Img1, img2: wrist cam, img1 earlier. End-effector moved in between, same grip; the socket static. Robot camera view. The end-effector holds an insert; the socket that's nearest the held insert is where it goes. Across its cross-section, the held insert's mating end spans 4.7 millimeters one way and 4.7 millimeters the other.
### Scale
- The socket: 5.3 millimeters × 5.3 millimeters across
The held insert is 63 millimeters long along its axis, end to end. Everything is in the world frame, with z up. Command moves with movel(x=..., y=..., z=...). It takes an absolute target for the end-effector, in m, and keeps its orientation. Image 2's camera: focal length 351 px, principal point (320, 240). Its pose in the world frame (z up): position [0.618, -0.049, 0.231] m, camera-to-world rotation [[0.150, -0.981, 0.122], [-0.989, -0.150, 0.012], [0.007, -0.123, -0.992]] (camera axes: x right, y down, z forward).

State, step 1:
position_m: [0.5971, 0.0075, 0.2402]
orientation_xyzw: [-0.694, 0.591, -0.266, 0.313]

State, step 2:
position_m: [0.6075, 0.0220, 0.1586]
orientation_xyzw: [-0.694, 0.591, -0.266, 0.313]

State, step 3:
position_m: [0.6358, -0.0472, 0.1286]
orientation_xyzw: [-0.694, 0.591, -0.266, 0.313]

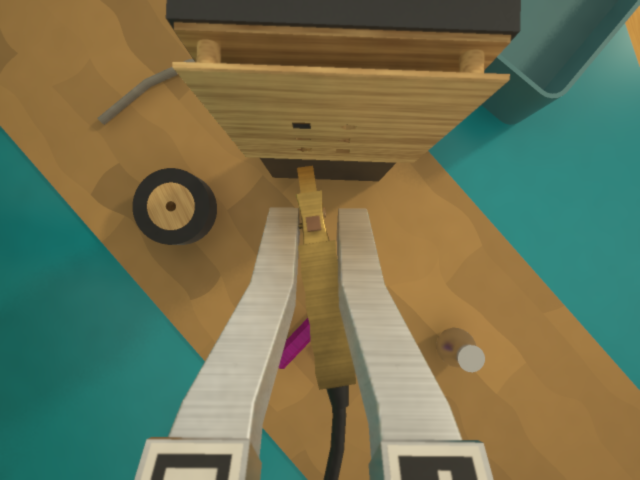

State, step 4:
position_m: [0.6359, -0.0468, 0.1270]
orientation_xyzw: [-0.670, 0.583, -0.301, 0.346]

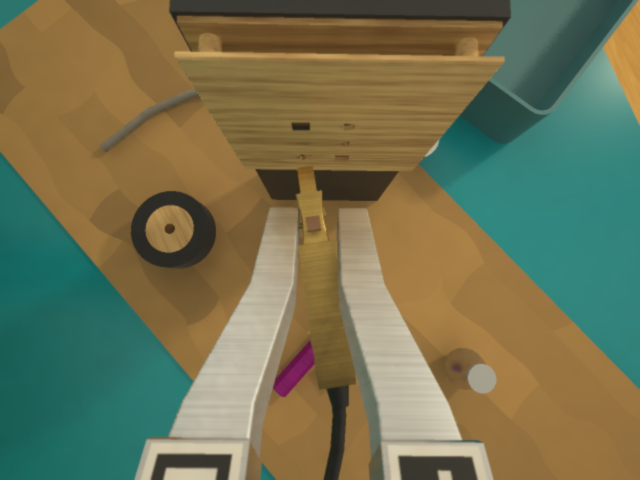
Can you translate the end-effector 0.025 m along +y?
movel(x=0.6359, y=-0.0218, z=0.1270)
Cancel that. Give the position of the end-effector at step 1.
[0.5971, 0.0075, 0.2402]
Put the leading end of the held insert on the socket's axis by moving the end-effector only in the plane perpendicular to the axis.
movel(x=0.6357, y=-0.0454, z=0.1300)
